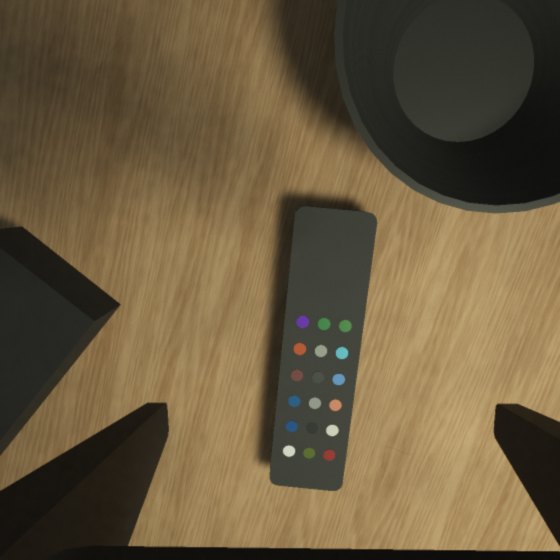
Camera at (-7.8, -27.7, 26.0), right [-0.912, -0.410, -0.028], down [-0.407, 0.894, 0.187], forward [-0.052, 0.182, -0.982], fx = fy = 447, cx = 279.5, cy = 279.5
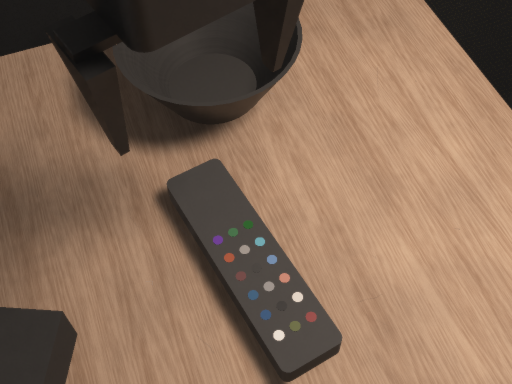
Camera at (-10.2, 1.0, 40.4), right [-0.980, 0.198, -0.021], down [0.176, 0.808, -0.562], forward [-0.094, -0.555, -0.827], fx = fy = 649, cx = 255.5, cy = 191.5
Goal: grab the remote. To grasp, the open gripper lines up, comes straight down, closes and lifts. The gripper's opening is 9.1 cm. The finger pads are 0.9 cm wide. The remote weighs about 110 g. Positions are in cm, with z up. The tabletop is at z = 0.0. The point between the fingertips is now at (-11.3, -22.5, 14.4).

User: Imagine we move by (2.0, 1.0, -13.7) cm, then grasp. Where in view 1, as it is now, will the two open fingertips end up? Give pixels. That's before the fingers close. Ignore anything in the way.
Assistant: (194, 303) and (350, 302)

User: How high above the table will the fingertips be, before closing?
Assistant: 0.7 cm

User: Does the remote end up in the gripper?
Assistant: No
